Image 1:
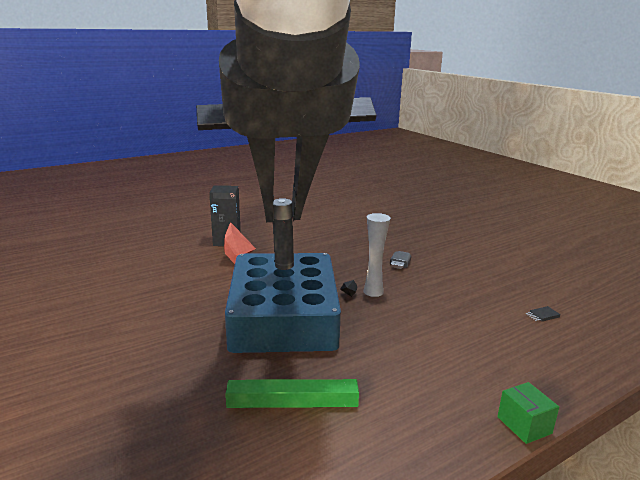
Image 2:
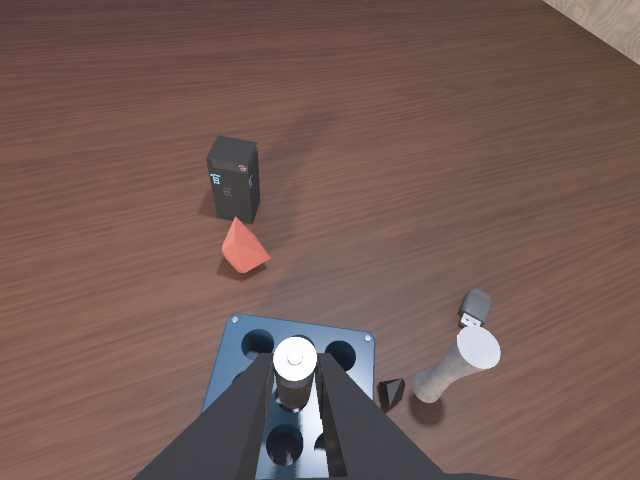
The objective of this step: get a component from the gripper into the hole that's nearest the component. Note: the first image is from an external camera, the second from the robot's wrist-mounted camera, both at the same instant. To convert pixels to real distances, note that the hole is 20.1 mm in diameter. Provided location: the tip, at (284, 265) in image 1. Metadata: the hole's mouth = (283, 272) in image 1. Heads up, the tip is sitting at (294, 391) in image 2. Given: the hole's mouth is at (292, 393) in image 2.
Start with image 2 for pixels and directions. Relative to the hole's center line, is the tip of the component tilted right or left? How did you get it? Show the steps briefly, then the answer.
Tip at (294, 391)
50 mm back along its center line: (294, 367)
If it were straight, that would be at (299, 363)
The difference has a component of 3.9 px left
At about 2.22 px/mm, that's 3.9 / 2.22 = 1.8 mm
Its upper end leans asin(1.8 / 50) = 2° that way, so its tip points right
=> Right
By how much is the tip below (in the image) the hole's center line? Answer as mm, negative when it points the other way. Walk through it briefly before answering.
Tip at (294, 391), hole at (292, 393)
Gap along the axis ≈ 7.5 mm
Pushed straight in, it lands at (293, 394)
Its miss has a component of 0.9 px down in the image
Scale that way ≈ 1.83 px/mm
Offset = 0.9 / 1.83 = 0.5 mm
=> 0.5
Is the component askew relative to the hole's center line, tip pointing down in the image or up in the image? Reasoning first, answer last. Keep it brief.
Tip at (294, 391)
50 mm back along its center line: (294, 367)
If it were straight, that would be at (299, 363)
The difference has a component of 3.7 px down in the image
At about 2.25 px/mm, that's 3.7 / 2.25 = 1.6 mm
Its upper end leans asin(1.6 / 50) = 2° that way, so its tip points up in the image
=> Up
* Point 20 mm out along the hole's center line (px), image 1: (283, 253)
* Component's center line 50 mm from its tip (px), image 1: (282, 217)
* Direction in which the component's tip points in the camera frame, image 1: [0.01, 0.90, 0.43]
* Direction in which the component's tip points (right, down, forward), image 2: [-0.08, 0.56, 0.83]
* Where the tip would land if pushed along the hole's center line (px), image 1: (284, 272)
